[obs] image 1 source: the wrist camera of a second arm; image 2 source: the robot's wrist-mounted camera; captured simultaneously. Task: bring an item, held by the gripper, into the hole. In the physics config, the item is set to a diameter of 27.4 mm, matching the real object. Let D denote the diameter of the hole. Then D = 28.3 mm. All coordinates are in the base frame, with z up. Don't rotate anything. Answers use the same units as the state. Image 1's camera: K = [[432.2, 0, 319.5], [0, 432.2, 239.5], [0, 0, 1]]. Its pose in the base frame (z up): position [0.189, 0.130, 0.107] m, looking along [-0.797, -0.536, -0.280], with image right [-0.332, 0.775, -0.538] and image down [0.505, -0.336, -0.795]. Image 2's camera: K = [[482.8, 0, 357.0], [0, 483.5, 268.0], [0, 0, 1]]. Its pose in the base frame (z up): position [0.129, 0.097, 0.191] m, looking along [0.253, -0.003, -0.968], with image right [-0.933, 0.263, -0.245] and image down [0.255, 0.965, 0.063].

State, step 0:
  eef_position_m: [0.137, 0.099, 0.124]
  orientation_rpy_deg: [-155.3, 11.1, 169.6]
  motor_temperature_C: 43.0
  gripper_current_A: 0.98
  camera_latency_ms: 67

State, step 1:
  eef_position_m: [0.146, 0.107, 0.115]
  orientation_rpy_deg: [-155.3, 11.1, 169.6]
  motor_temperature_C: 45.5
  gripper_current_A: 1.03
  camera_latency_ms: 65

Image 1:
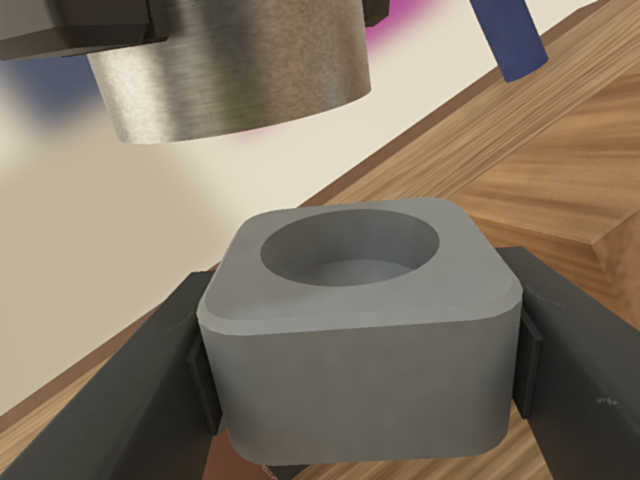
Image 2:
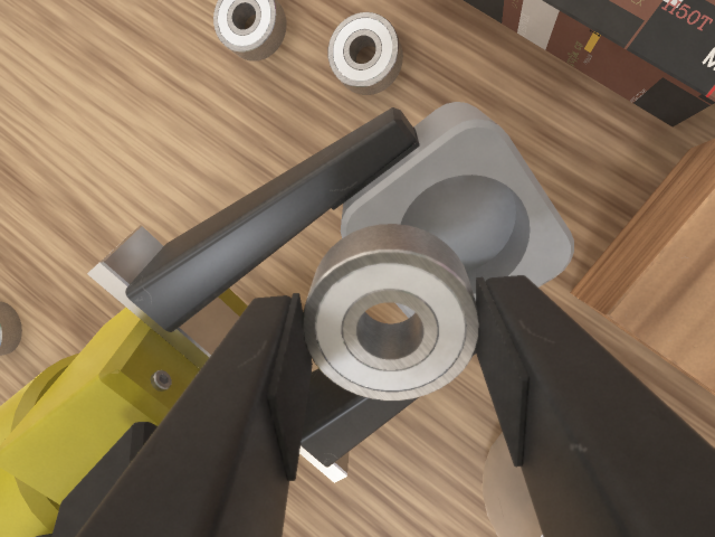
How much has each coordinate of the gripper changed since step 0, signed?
[0.009, 0.008, -0.009]
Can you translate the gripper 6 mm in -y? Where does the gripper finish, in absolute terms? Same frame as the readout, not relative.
[0.146, 0.101, 0.115]
